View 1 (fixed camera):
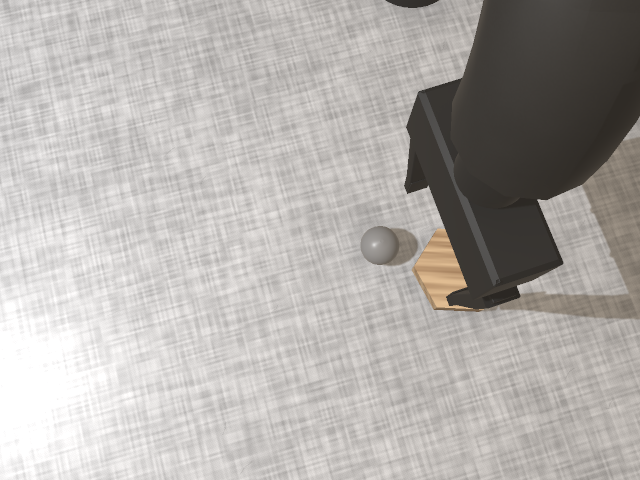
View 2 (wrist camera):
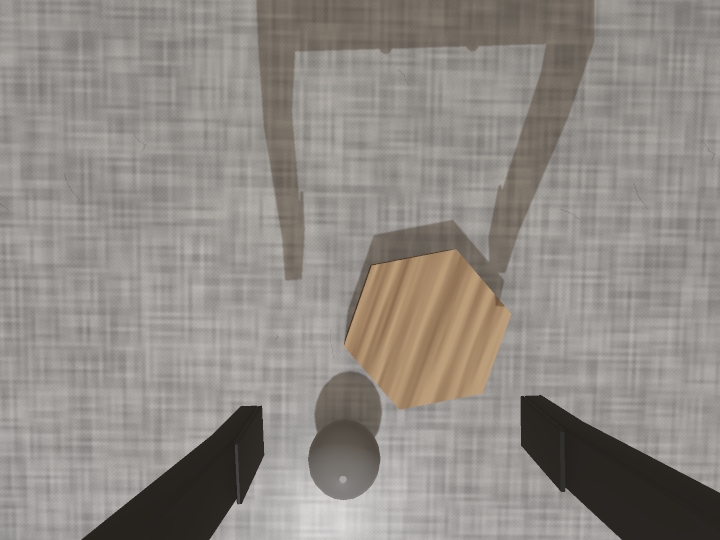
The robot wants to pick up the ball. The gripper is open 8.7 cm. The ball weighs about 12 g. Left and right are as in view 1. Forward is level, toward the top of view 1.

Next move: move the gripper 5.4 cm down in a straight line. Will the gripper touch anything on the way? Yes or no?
Yes
